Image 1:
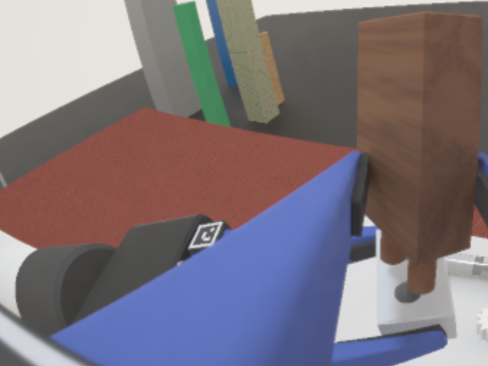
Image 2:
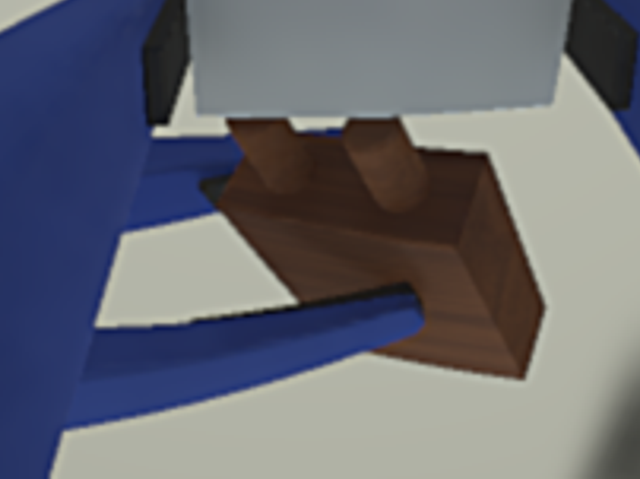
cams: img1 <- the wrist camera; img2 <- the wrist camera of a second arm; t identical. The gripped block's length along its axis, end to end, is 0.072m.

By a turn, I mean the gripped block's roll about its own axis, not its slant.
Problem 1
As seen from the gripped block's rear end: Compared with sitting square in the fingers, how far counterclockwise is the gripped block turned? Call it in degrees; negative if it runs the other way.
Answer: 26
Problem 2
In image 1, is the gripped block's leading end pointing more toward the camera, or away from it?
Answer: away
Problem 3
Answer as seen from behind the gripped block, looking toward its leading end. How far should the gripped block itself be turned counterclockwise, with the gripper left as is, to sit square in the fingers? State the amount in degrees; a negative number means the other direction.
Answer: -26
